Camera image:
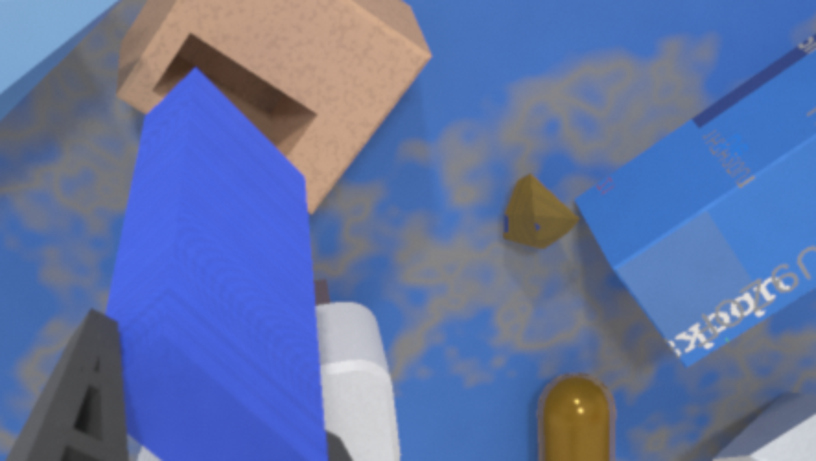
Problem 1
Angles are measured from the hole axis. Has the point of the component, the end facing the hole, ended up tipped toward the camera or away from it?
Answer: Away from it

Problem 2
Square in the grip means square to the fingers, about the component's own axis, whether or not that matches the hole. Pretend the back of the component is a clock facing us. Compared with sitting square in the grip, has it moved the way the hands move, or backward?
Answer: It has moved the way the hands move, 12.0°.

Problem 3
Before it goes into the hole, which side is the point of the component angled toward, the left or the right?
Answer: It's angled toward the right.

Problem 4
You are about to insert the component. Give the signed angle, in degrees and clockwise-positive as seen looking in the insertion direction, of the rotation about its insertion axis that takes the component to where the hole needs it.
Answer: -12.0°

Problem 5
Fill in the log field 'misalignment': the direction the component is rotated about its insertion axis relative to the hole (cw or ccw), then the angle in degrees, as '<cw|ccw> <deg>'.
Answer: cw 12.0

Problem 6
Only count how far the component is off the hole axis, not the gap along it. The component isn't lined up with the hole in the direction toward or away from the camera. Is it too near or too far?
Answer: Too far

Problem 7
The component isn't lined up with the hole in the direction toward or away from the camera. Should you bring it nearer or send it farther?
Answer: Nearer

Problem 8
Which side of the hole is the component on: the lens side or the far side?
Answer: the far side

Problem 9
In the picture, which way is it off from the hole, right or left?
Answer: left

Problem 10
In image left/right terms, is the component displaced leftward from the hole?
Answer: Yes

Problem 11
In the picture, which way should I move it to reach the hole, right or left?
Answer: right
